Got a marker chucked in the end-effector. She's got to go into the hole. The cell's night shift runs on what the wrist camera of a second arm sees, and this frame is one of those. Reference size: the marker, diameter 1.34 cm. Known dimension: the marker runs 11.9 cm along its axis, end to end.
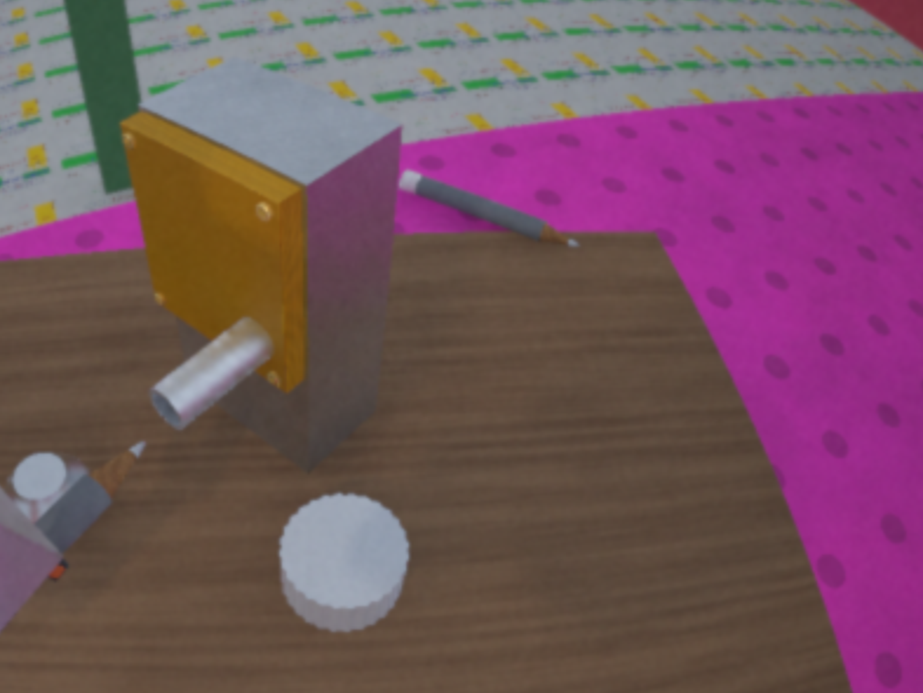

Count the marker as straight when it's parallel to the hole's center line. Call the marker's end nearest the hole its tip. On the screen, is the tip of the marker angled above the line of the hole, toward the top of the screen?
Yes
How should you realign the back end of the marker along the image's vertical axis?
Tilt it up
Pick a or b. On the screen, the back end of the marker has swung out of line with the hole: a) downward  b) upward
a
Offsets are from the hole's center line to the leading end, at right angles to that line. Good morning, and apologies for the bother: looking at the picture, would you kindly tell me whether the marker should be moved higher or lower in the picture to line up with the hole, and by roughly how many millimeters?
Higher, by 4.2 mm
